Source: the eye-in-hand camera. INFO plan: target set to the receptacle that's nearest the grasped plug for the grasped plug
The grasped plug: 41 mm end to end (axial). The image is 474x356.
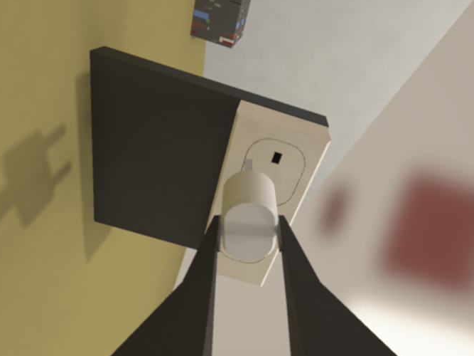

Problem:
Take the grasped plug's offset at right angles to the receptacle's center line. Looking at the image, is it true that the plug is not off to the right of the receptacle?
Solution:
Yes
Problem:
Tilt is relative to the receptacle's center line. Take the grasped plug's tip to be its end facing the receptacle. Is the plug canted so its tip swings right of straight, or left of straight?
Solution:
Left
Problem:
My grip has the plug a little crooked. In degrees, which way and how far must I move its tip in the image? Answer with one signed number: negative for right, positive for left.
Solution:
-7°
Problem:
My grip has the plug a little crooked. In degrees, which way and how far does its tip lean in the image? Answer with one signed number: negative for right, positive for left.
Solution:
7°
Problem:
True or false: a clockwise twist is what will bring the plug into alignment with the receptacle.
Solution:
True
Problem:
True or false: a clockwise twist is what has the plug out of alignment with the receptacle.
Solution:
False
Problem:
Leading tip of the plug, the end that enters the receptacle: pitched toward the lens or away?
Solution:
Toward the lens
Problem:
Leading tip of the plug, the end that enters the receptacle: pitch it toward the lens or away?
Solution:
Away
